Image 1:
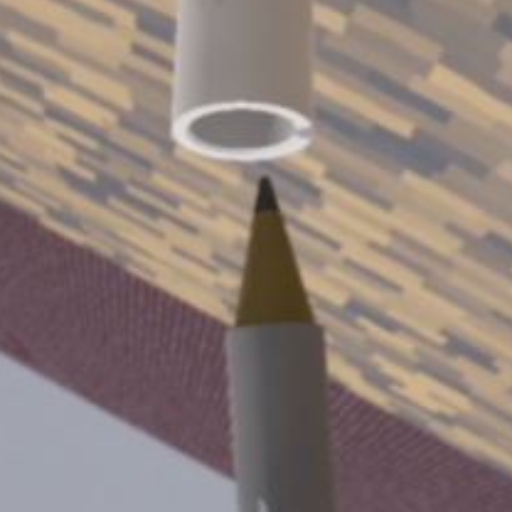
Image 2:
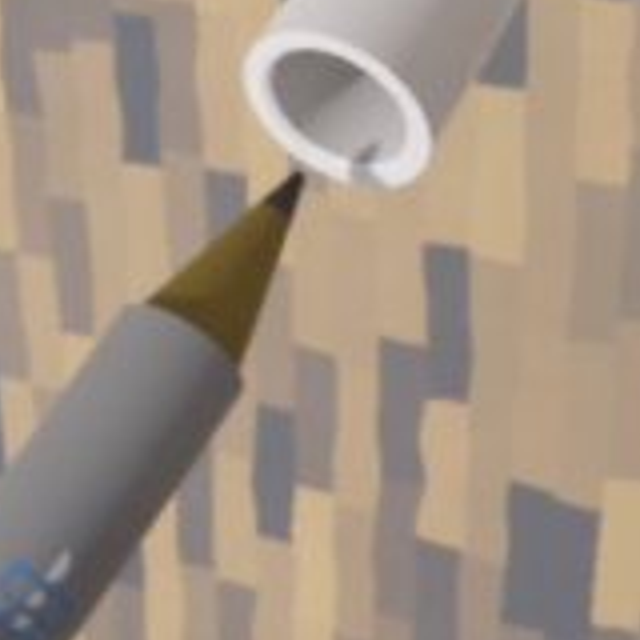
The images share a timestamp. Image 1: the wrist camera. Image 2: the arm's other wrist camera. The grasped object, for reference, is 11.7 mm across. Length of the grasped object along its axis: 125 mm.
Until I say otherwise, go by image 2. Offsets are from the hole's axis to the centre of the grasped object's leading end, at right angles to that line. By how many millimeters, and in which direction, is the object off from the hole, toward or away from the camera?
3.3 mm away from the camera

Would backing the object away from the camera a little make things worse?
Yes

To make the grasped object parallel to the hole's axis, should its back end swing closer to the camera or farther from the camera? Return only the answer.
closer

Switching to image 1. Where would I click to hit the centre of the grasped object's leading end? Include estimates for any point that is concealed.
(264, 177)

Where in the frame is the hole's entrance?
(242, 132)

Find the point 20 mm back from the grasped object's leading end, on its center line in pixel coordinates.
(275, 340)

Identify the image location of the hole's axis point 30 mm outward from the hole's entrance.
(238, 378)

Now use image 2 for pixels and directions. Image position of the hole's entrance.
(335, 111)

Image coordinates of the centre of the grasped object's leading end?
(300, 174)

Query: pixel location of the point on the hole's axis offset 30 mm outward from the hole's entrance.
(154, 385)

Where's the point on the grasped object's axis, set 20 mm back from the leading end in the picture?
(173, 363)

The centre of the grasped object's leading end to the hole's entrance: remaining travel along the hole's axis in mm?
5.0 mm

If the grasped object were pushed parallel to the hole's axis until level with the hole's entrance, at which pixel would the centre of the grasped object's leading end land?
(326, 134)

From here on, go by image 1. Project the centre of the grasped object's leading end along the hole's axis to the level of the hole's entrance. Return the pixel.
(265, 139)
